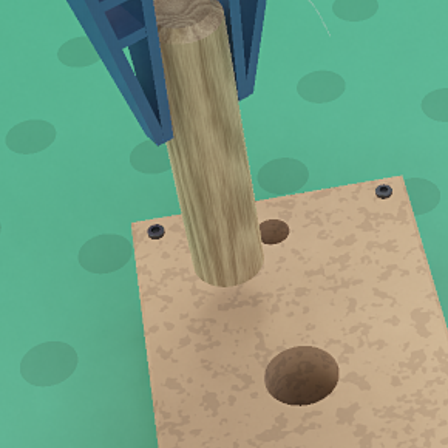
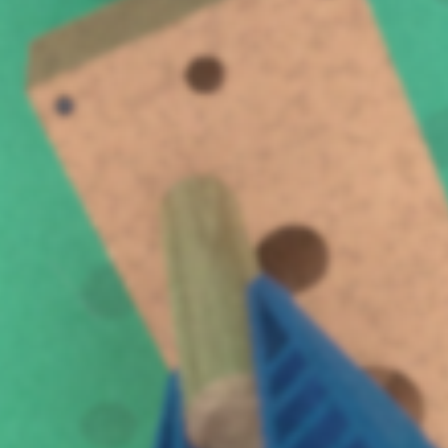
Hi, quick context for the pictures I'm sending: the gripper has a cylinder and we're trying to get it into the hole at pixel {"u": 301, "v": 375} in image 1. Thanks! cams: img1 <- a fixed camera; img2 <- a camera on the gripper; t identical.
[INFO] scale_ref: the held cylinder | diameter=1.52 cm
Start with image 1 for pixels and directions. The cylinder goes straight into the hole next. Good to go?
No. Shift the cylinder 11.1 mm right and 23.6 mm to the near side. Then push it straight in.
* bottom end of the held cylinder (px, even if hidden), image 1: (229, 266)
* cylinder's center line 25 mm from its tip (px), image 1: (214, 185)
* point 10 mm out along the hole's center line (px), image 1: (297, 346)
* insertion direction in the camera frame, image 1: [0.01, 0.67, 0.74]
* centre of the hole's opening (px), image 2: (291, 260)
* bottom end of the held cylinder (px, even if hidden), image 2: (198, 208)
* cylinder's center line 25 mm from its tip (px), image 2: (211, 272)
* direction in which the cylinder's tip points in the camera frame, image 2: [0.00, -0.27, 0.96]
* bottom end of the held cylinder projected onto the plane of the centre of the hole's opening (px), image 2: (192, 182)
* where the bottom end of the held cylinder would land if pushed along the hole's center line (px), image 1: (236, 301)
